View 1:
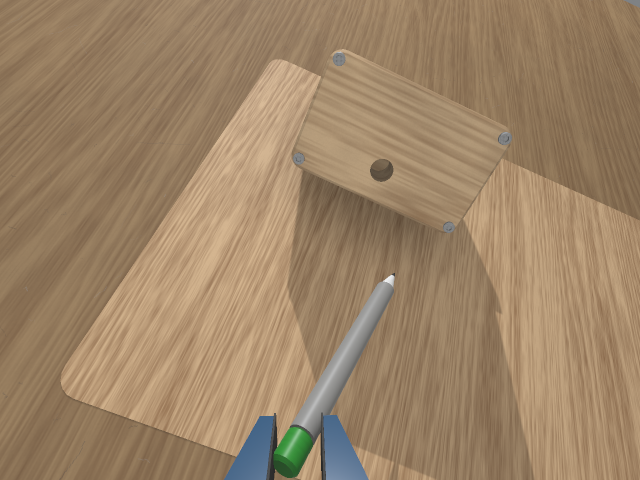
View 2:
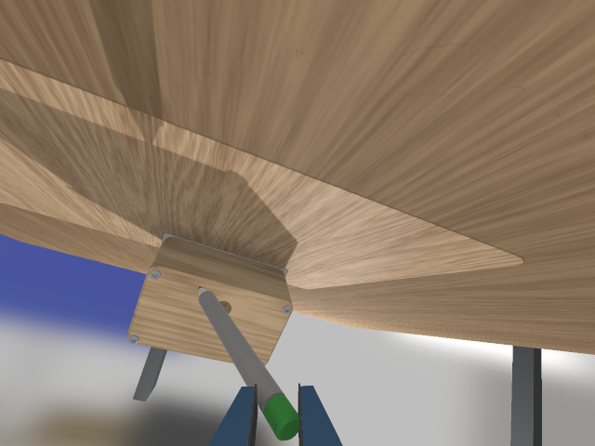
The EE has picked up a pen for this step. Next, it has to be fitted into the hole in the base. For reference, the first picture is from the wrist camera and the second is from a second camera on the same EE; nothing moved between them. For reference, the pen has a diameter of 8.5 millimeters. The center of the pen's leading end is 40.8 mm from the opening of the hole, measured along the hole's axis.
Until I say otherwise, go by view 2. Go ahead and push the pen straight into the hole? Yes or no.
No. Tilt the pen's back end 19 degrees to the left and 10 degrees further from the camera, pivoting on its leading end. Shift the pen 15.4 mm to the right and 41.3 mm further from the camera. Then push it straight in.
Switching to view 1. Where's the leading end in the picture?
[394, 273]
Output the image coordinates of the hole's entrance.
[381, 170]
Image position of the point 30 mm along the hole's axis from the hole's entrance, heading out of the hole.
[384, 182]
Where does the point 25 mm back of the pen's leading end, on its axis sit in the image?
[378, 301]
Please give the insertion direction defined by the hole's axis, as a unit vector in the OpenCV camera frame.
[0.11, -0.38, 0.92]
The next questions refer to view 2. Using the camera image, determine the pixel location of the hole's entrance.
[222, 308]
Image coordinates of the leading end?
[199, 287]
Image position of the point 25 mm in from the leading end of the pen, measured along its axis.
[212, 307]
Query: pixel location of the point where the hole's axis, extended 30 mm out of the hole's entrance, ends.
[220, 336]
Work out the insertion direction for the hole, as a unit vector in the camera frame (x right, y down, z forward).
[-0.16, -0.35, 0.92]
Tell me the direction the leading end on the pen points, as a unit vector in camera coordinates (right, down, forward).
[-0.50, -0.22, 0.84]
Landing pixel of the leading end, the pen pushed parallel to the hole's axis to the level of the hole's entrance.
[206, 254]
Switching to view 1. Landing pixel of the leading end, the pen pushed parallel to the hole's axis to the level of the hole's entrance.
[388, 242]
